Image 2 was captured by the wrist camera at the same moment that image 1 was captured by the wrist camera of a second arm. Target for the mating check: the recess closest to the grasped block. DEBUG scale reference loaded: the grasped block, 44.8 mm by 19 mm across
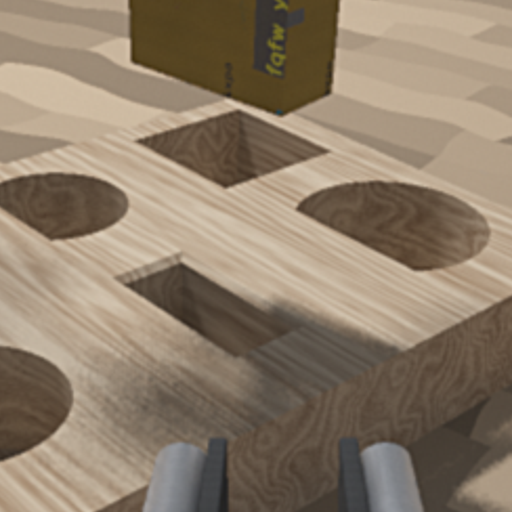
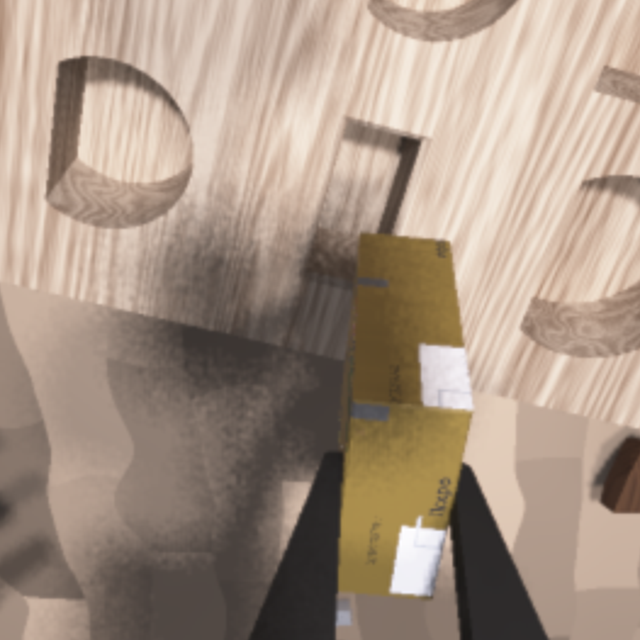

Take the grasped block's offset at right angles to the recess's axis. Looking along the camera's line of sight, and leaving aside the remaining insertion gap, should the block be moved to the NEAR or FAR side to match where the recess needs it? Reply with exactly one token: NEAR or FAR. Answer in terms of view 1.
NEAR
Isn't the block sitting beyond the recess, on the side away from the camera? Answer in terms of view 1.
Yes
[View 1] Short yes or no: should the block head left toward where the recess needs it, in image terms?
Yes
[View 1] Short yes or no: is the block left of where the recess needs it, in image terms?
No
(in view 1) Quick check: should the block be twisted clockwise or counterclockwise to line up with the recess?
clockwise
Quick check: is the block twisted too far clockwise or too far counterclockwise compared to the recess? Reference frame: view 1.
counterclockwise
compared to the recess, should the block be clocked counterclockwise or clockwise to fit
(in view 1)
clockwise
